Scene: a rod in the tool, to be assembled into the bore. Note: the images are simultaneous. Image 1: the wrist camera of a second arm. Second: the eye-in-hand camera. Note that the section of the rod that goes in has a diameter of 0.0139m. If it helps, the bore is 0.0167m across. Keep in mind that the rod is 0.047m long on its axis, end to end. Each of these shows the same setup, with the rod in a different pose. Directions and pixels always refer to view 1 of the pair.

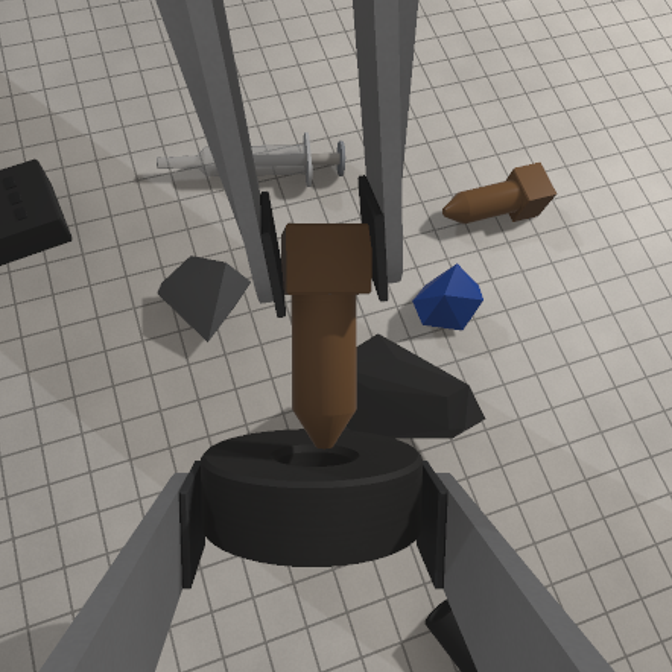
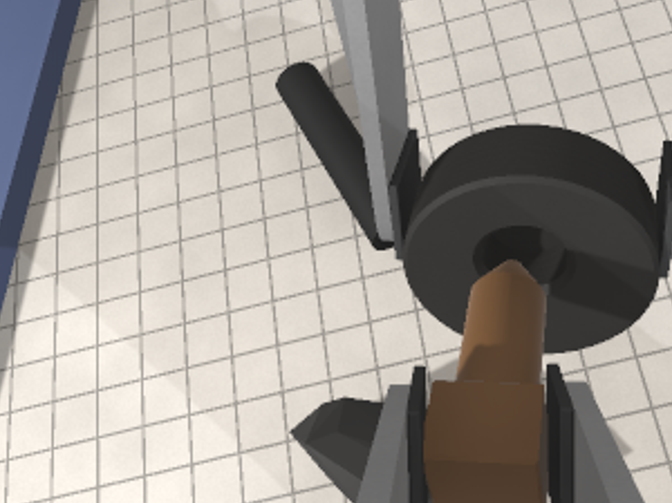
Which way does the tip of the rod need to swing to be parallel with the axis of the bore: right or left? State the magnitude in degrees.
0 degrees
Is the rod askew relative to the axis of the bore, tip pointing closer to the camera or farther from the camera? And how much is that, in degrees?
Farther, 2 degrees
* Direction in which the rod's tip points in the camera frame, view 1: [0.01, 0.99, 0.10]

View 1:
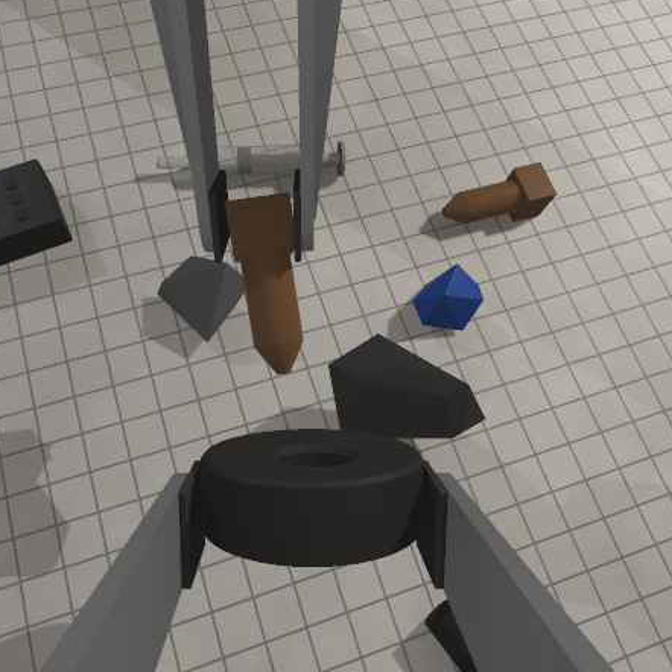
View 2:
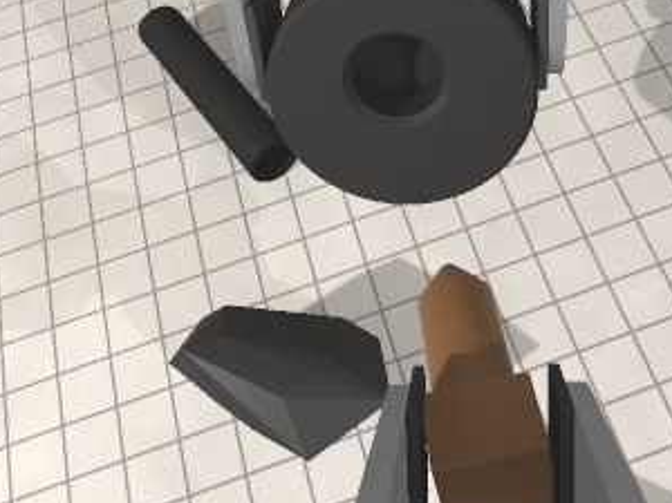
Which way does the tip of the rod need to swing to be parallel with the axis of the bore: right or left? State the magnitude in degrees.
Left, 9 degrees
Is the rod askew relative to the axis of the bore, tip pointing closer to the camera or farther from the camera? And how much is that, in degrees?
Closer, 2 degrees
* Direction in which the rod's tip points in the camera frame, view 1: [0.16, 0.99, 0.04]

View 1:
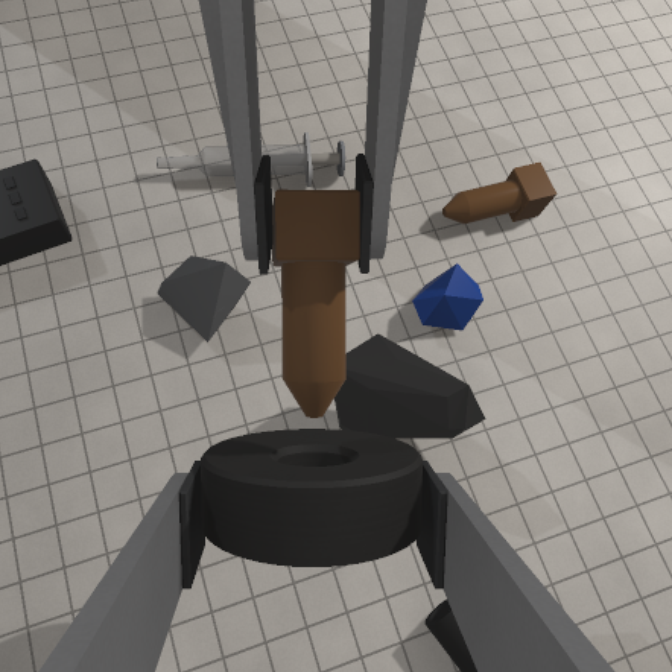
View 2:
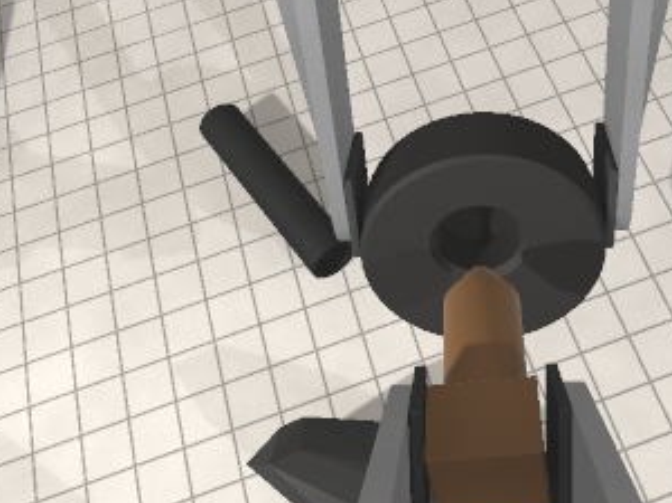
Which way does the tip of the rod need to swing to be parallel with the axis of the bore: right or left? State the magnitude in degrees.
0 degrees
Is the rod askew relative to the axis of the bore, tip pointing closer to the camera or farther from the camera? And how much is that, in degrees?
0 degrees
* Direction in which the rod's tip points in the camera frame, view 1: [0.01, 1.00, 0.08]
